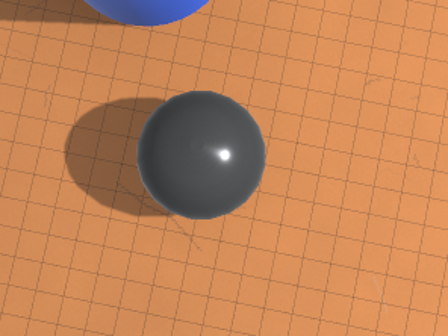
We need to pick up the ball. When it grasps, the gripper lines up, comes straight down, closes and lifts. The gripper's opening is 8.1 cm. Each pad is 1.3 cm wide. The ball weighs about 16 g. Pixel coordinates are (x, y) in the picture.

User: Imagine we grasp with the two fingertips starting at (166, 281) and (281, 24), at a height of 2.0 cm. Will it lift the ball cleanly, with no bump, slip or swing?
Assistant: Yes
